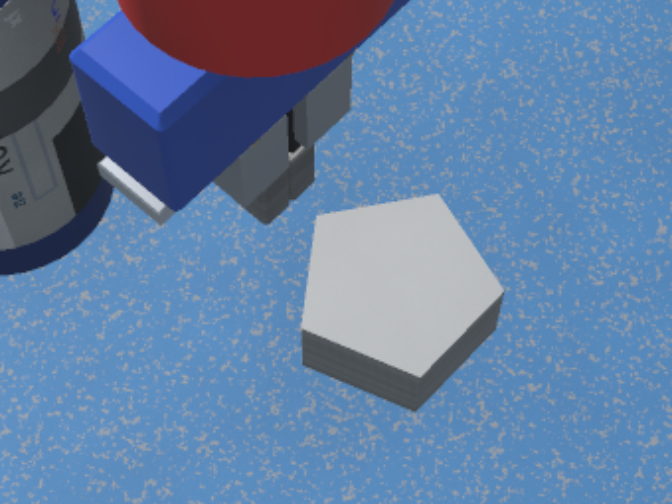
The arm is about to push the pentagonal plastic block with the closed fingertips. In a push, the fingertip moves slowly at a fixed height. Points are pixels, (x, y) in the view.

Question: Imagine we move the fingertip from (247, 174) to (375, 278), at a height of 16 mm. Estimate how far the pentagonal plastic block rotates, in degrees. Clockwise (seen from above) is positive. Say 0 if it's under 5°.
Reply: 0
